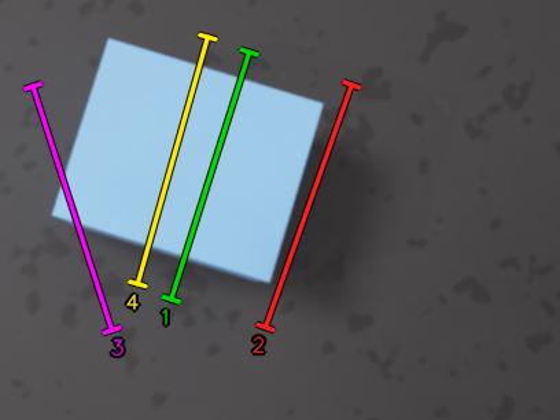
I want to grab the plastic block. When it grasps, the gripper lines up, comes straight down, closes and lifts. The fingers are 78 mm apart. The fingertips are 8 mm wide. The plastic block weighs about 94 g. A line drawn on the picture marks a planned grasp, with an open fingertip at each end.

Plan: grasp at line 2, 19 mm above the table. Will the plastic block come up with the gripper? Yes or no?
No
